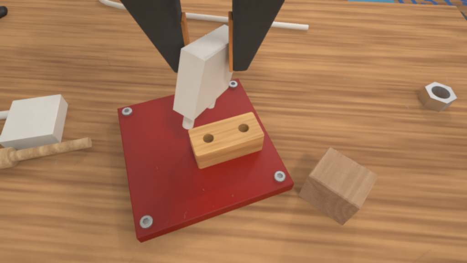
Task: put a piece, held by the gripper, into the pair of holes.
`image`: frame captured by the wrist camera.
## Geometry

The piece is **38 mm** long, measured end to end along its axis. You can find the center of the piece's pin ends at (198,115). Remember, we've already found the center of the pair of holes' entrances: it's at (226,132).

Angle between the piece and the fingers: 18°
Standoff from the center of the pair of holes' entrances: 13.6 mm
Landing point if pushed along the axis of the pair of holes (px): (201,132)
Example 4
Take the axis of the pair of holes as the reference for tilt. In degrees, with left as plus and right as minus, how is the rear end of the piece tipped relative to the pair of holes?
-15°
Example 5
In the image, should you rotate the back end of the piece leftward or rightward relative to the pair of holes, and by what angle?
Leftward, 15°
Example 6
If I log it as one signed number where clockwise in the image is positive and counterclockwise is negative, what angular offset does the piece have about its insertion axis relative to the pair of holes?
-42°
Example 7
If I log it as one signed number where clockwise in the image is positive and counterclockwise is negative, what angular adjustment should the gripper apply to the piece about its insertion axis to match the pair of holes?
42°
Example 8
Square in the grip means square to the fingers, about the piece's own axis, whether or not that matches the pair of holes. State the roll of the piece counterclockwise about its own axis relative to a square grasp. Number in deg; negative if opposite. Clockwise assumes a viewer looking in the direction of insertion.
-30
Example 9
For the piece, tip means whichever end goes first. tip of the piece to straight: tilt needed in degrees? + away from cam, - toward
+8°
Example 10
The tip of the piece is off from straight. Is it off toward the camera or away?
toward
